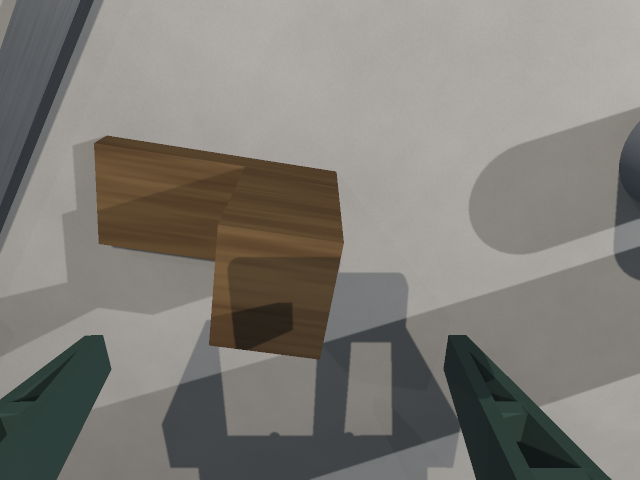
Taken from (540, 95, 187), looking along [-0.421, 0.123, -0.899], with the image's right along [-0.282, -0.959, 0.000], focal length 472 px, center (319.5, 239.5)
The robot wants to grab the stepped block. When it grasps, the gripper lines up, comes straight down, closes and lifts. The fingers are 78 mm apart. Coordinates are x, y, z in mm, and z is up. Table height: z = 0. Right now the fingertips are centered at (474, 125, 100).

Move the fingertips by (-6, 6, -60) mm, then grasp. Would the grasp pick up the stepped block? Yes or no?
Yes

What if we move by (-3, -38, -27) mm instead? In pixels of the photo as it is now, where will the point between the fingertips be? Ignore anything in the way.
(418, 267)

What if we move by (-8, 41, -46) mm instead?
(180, 307)

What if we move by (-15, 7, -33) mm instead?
(280, 322)

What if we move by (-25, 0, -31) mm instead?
(310, 347)

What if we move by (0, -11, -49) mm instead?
(321, 245)

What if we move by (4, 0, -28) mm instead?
(280, 276)

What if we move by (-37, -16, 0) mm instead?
(382, 447)

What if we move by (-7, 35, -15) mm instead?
(168, 364)
